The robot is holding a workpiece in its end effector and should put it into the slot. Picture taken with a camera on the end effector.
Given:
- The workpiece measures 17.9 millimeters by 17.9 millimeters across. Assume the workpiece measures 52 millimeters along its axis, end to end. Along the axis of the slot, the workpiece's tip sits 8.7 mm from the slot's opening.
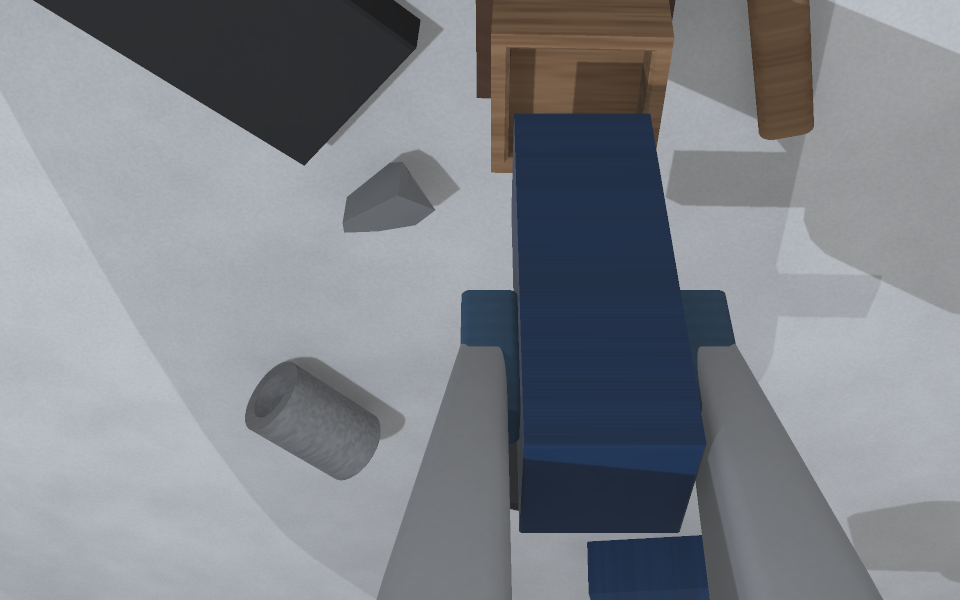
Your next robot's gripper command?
Tilt the workpiece's back end 2° left, pivoting on its tip. Move the workpiece 3 mm closer to the camera. Then slide it straight in.

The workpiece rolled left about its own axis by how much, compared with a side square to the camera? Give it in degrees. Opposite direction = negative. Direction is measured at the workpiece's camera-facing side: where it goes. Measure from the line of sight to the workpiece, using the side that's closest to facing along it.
-8

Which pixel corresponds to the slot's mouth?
(576, 109)

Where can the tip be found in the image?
(577, 163)

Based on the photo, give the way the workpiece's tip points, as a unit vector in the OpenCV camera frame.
[0.00, -0.76, 0.65]

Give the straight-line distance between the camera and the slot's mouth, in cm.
14.6 cm

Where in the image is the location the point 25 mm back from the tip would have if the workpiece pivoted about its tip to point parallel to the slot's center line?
(581, 297)

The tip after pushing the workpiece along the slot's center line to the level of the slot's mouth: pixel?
(576, 123)
